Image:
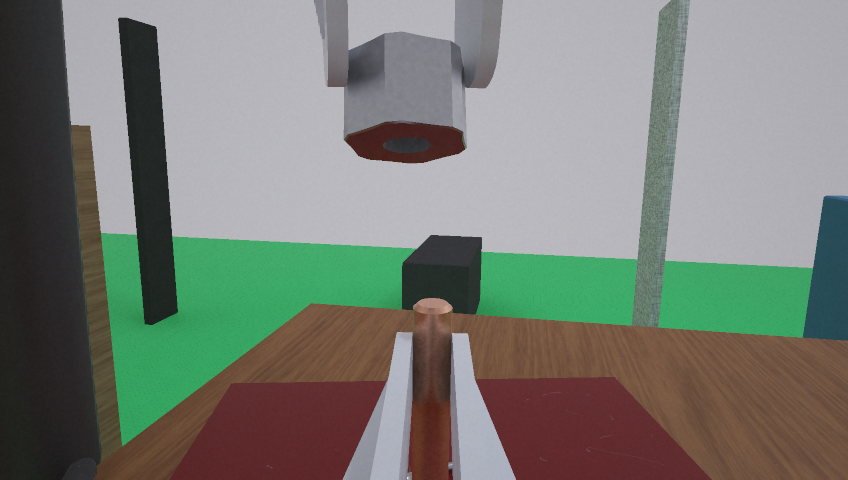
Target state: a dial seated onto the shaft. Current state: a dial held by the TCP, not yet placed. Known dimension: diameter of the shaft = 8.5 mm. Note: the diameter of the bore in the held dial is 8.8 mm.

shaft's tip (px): [432, 302]
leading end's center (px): [407, 145]
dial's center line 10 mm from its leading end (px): [406, 94]
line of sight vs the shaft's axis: 71°
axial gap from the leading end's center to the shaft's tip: 33.8 mm
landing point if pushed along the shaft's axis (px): [406, 319]
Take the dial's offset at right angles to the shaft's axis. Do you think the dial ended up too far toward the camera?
Yes
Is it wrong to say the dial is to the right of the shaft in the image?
Yes
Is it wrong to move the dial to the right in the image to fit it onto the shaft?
No
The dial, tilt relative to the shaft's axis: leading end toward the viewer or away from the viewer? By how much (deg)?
22° toward
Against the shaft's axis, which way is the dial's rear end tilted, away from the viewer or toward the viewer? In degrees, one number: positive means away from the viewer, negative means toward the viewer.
22
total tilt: 22°
